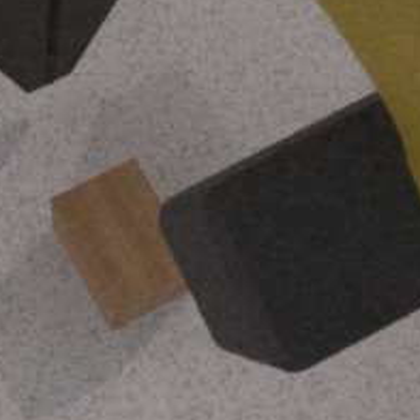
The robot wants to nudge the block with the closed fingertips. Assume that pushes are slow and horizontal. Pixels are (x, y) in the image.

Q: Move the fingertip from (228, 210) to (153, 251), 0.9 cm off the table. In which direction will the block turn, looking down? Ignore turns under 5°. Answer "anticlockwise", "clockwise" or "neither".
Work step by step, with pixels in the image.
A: In the image, it goes mostly left.
The center of mass is at (122, 246).
The push's line passes below the center of mass.
Pushing left, below the center of mass, turns it clockwise.
Answer: clockwise
